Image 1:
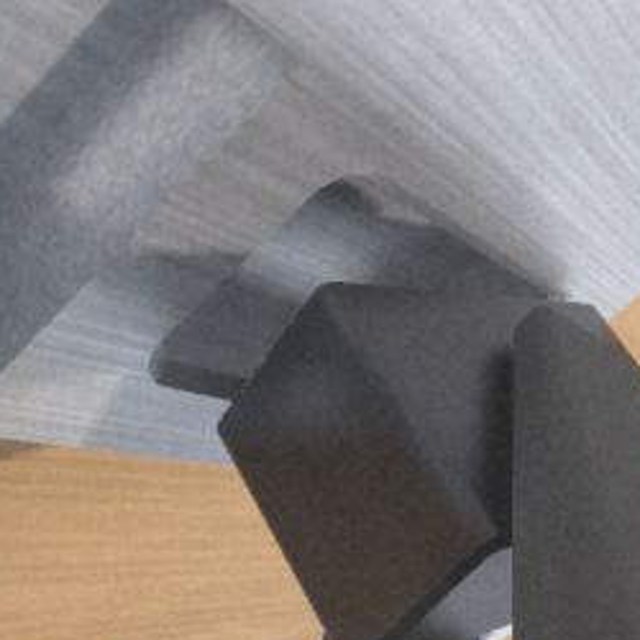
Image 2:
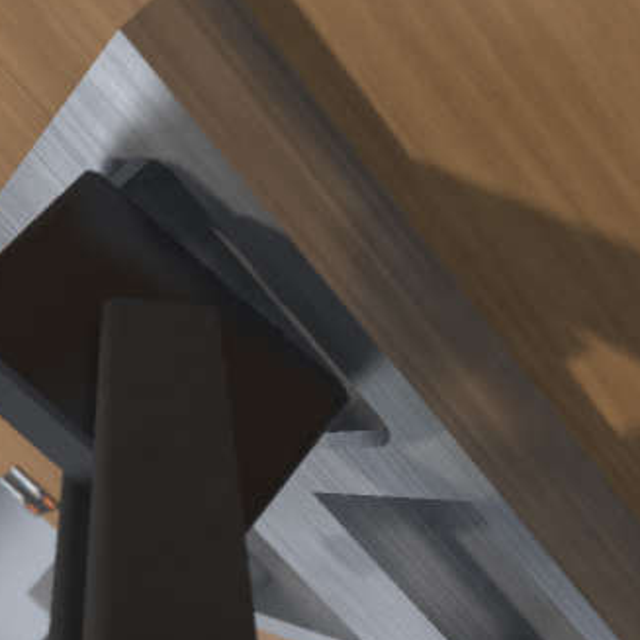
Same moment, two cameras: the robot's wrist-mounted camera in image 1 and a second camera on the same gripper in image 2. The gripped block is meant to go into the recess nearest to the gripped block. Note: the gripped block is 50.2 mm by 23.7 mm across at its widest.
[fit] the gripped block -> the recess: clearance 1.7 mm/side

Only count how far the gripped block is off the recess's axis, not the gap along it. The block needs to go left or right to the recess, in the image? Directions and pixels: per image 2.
Right

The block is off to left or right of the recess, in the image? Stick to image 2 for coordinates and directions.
Left

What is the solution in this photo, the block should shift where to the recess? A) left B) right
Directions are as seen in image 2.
B

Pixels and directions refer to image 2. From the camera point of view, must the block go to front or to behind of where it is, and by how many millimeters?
To behind, 1.4 mm

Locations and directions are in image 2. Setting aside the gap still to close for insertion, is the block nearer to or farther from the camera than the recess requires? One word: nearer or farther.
nearer

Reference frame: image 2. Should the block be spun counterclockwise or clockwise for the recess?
Clockwise
